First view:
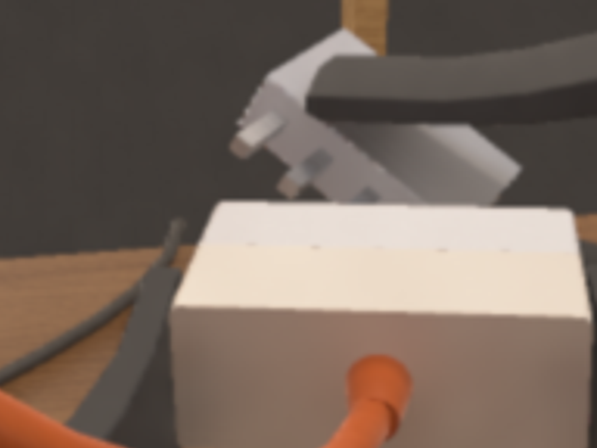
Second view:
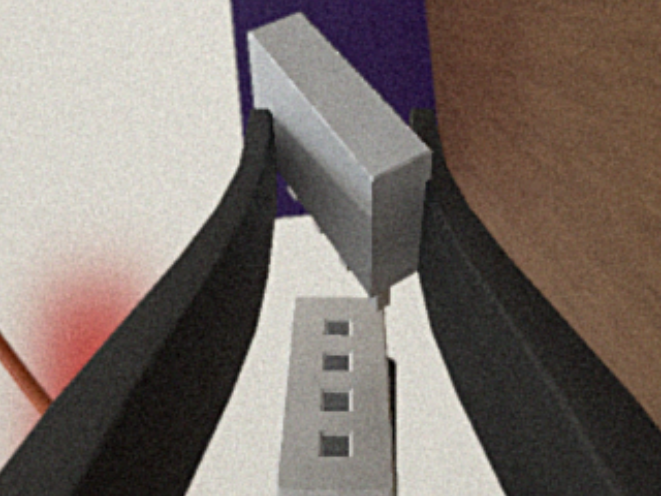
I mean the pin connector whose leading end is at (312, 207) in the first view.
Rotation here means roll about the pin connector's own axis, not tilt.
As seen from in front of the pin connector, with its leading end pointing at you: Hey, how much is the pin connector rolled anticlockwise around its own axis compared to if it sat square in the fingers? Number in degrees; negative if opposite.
-32
